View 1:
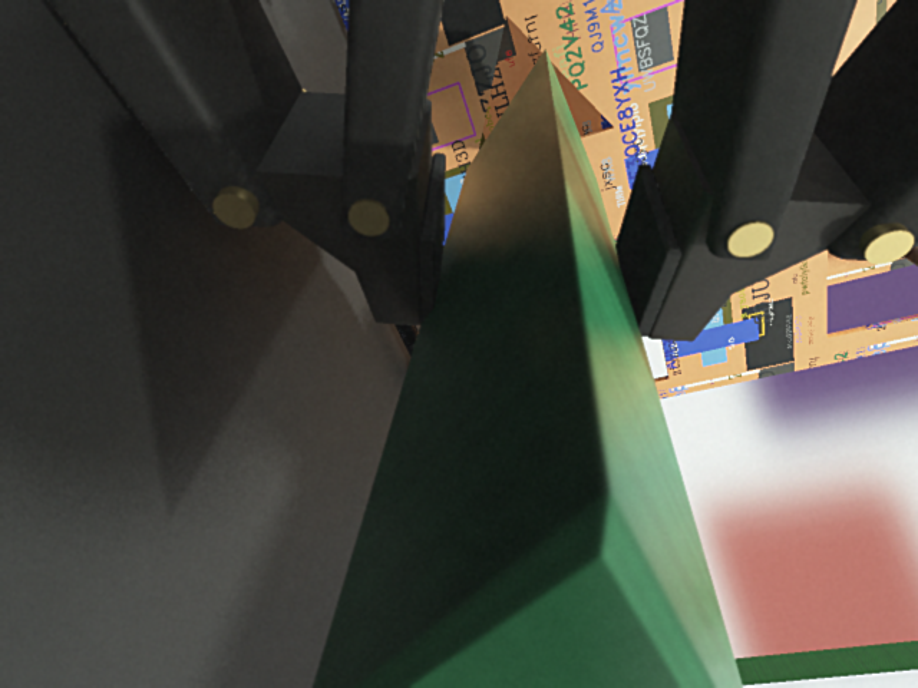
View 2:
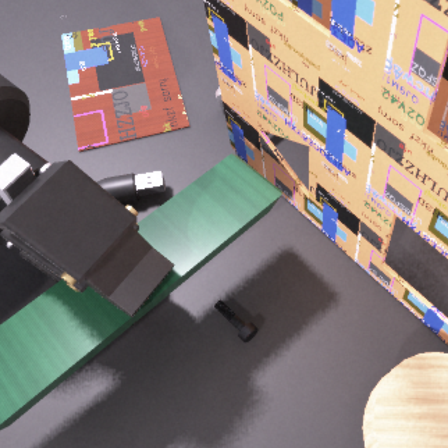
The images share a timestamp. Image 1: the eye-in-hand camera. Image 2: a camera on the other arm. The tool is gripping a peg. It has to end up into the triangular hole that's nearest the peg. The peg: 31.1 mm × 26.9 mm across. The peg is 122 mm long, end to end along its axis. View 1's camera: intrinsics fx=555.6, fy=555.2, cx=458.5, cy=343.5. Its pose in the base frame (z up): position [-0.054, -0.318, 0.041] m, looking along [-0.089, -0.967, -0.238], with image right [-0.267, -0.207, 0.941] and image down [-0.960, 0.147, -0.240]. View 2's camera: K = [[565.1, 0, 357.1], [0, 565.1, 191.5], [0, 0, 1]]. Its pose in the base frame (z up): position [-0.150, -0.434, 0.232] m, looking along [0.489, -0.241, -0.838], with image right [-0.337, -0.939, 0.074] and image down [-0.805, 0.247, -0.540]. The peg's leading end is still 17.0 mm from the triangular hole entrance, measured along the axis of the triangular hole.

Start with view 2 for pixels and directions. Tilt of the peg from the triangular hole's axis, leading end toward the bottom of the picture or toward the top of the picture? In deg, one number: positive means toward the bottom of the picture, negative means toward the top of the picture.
-1
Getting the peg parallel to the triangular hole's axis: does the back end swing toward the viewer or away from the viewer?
toward
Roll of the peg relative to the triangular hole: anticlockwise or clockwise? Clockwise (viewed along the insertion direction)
clockwise
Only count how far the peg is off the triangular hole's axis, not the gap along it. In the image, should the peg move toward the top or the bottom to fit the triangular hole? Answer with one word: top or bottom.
top
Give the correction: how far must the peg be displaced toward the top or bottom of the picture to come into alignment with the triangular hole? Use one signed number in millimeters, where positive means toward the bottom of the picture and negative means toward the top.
-2 mm
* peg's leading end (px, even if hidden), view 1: (535, 133)
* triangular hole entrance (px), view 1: (531, 109)
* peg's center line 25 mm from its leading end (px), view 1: (536, 167)
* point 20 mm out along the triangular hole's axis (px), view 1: (534, 128)
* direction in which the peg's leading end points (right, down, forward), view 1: [0.11, -0.57, 0.81]
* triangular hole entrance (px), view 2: (290, 158)
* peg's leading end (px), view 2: (263, 185)
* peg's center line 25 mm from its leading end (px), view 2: (214, 223)
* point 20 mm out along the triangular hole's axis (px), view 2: (254, 186)
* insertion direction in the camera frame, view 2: [0.69, -0.58, 0.43]
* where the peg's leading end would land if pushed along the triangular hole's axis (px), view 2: (293, 161)
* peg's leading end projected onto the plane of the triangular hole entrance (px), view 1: (532, 117)
